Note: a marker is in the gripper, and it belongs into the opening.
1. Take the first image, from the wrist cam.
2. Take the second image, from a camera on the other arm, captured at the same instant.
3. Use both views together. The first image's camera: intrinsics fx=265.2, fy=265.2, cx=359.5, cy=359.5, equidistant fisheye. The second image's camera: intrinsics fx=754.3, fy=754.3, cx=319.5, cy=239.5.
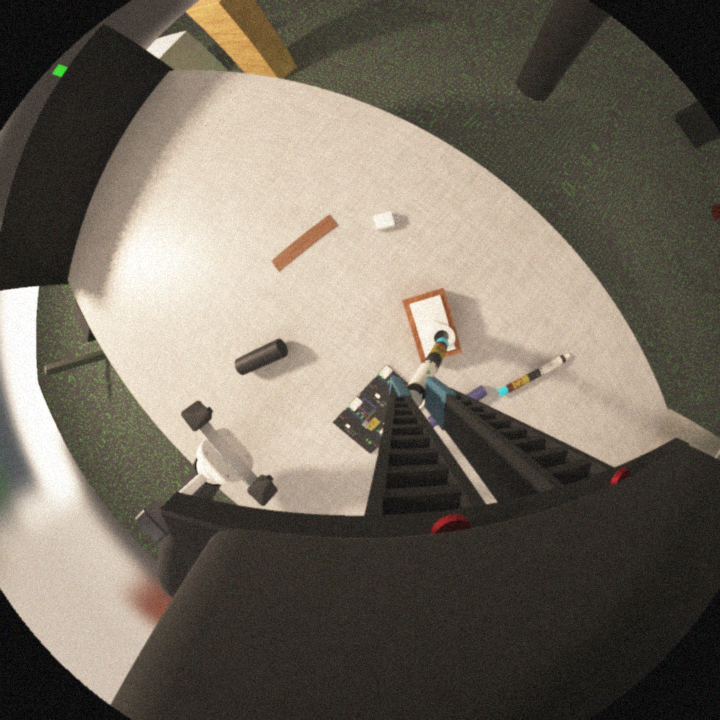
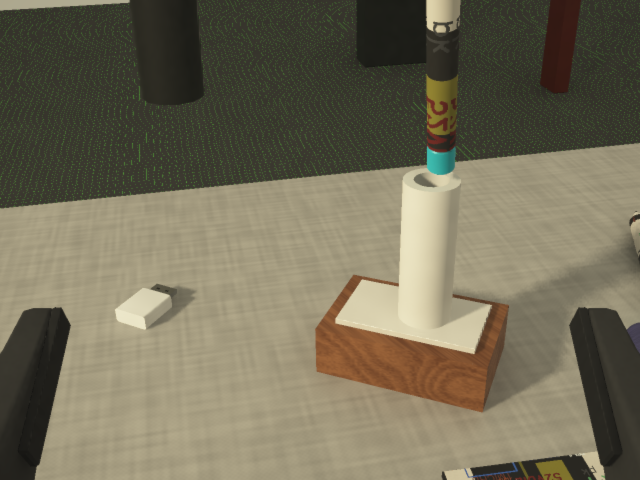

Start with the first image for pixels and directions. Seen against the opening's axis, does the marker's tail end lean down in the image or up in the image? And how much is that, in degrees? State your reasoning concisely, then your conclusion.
Leading end at (442, 343)
50 mm back along its center line: (433, 360)
If it were straight, that would be at (451, 353)
The difference has a component of 8.0 px down in the image
At about 1.33 px/mm, that's 8.0 / 1.33 = 6.0 mm
Its tail end leans asin(6.0 / 50) = 7° that way, so its leading end points up in the image
=> 7° down

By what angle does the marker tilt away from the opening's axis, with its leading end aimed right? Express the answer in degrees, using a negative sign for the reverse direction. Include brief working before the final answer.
Leading end at (442, 343)
50 mm back along its center line: (433, 360)
If it were straight, that would be at (451, 353)
The difference has a component of 17.4 px left
At about 1.32 px/mm, that's 17.4 / 1.32 = 13.2 mm
Its tail end leans asin(13.2 / 50) = 15° that way, so its leading end points right
=> 15

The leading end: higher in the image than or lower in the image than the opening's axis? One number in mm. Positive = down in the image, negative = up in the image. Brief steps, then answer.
Leading end at (442, 343), opening at (441, 338)
Gap along the axis ≈ 6.8 mm
Pushed straight in, it lands at (441, 342)
Its miss has a component of 4.4 px down in the image
Scale that way ≈ 1.05 px/mm
Offset = 4.4 / 1.05 = 4.2 mm
=> 4.2
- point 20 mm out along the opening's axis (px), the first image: (445, 341)
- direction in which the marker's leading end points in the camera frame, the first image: [0.42, -0.31, 0.85]
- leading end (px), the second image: (440, 167)
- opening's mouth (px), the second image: (431, 179)
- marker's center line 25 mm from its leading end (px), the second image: (441, 120)
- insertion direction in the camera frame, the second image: [0.02, 0.88, 0.48]
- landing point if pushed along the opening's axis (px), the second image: (439, 182)
